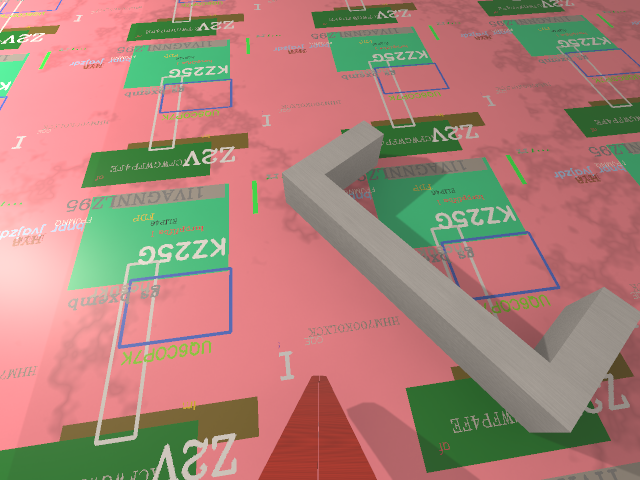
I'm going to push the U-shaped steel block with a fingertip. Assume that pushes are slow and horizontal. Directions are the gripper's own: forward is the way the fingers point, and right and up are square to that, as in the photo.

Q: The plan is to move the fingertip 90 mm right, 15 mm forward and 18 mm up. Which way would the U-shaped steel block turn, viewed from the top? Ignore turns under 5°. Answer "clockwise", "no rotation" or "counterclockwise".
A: counterclockwise
